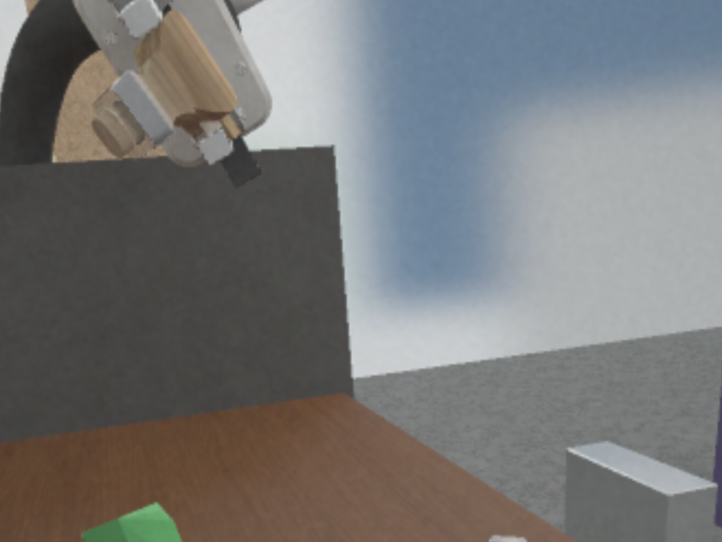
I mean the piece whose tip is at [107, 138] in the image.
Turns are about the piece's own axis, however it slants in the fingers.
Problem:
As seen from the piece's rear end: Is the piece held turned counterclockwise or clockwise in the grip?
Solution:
Clockwise
